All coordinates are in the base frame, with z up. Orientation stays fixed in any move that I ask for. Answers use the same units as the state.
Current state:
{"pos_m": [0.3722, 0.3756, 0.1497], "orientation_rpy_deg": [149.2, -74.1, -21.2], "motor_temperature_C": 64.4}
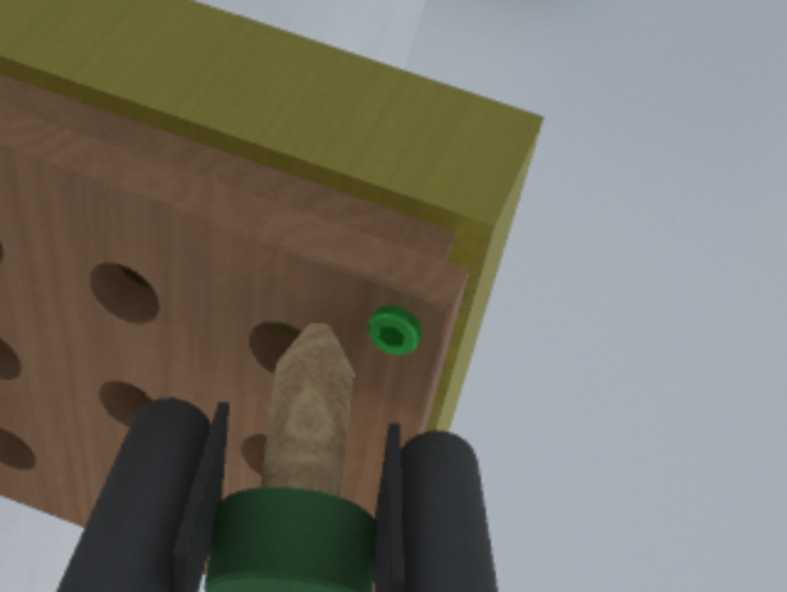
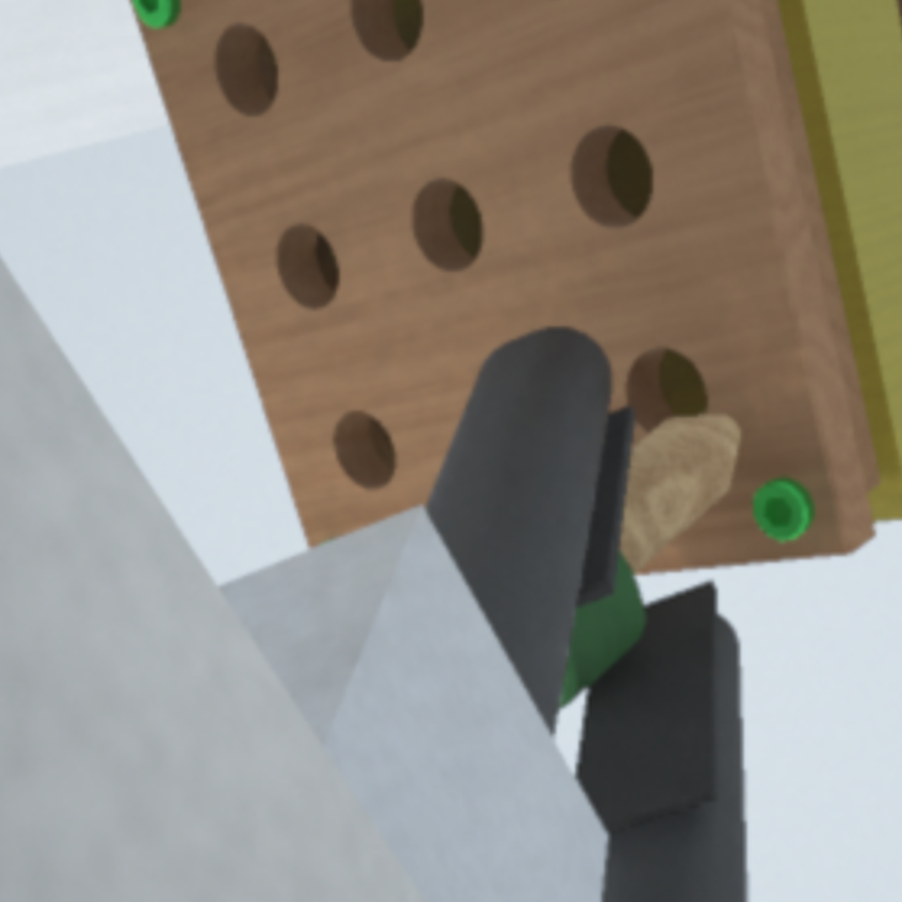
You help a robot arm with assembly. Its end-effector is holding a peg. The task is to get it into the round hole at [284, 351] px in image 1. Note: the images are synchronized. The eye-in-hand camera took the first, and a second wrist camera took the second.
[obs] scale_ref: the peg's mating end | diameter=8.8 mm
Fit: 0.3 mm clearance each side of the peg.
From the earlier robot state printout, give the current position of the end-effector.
[0.3722, 0.3756, 0.1497]
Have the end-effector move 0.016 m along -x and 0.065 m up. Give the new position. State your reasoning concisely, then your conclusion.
Now at [0.3722, 0.3756, 0.1497]
Move by [-0.0160, 0.0000, 0.0650]
x: 0.3722 - 0.0160 = 0.3562
y: 0.3756 + 0.0000 = 0.3756
z: 0.1497 + 0.0650 = 0.2147
Final answer: [0.3562, 0.3756, 0.2147]
